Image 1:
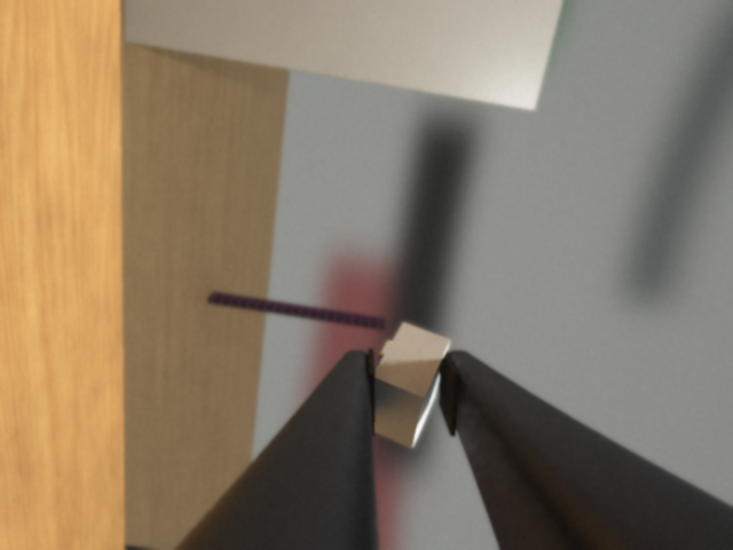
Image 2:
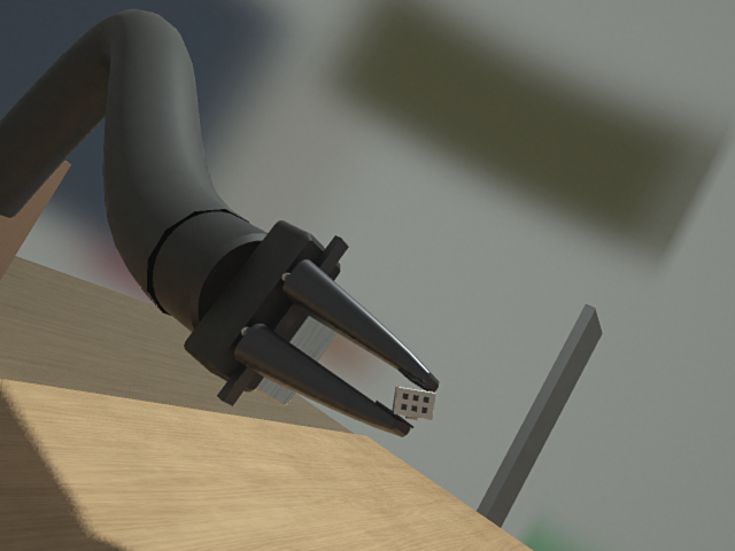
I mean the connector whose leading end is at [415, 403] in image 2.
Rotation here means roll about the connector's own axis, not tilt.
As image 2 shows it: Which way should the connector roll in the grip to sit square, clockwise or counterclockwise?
Clockwise
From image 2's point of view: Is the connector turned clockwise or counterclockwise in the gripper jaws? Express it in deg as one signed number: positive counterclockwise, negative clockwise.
26
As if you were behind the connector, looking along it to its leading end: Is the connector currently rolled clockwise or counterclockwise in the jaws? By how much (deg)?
Clockwise, 26°
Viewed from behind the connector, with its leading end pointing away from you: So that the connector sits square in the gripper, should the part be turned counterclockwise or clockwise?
Counterclockwise
